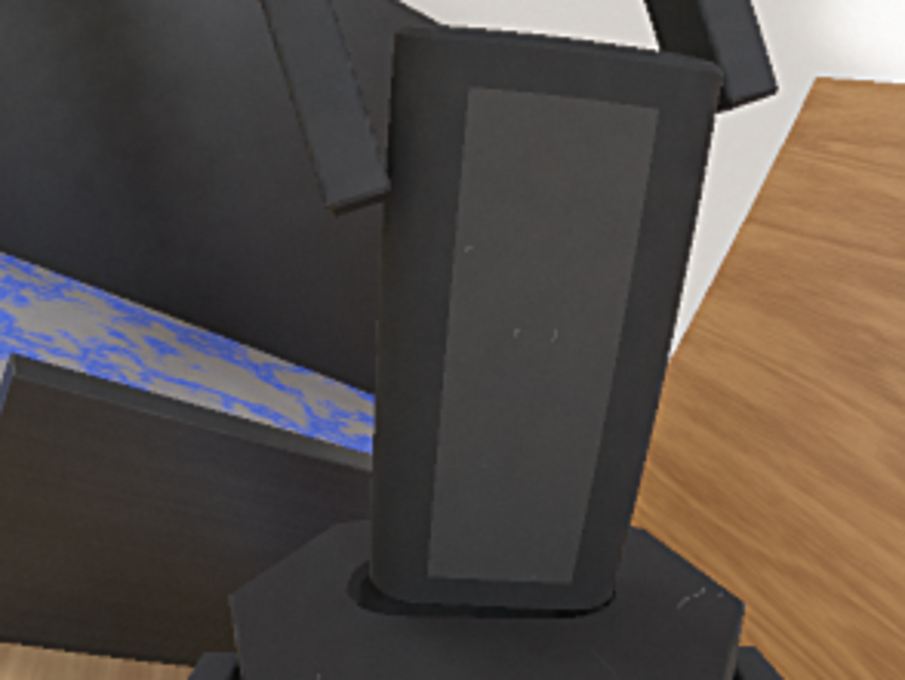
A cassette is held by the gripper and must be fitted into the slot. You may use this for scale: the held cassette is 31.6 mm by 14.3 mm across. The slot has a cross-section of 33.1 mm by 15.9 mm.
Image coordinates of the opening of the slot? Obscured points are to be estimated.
(481, 583)
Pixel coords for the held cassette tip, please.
(492, 574)
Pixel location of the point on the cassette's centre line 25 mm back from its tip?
(515, 402)
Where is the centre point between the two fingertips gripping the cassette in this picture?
(552, 148)
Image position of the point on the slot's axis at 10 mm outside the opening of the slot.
(481, 514)
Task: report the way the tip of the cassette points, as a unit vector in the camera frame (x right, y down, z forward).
[-0.09, 0.83, 0.54]
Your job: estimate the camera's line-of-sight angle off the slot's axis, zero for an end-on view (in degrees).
62.5
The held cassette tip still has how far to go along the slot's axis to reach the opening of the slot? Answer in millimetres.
3 mm
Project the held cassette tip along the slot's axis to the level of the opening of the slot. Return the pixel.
(491, 592)
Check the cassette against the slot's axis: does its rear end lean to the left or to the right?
right
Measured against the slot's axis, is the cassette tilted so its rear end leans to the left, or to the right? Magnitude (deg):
5.6° right
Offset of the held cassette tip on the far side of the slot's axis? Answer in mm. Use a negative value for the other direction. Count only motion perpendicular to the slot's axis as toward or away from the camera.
-2
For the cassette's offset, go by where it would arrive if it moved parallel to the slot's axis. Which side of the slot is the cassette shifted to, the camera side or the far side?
The camera side, 2 mm.
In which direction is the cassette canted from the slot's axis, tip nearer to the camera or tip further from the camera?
further
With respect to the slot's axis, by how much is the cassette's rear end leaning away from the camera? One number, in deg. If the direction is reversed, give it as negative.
-12.5
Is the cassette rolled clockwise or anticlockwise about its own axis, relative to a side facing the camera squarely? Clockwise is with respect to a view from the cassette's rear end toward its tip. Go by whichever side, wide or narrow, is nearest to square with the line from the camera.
anticlockwise
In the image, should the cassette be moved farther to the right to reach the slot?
No
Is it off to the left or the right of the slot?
right
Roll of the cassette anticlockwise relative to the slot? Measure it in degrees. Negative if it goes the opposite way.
+4.5
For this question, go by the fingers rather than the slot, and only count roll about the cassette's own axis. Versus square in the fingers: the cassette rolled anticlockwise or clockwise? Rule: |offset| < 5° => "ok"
clockwise
